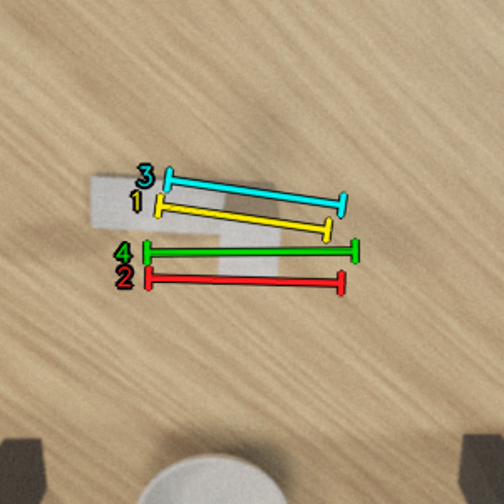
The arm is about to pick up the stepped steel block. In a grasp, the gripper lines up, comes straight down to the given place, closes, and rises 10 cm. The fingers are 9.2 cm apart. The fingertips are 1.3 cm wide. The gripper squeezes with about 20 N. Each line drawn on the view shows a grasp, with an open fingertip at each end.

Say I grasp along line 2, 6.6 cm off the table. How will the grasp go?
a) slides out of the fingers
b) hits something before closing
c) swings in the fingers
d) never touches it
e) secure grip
e
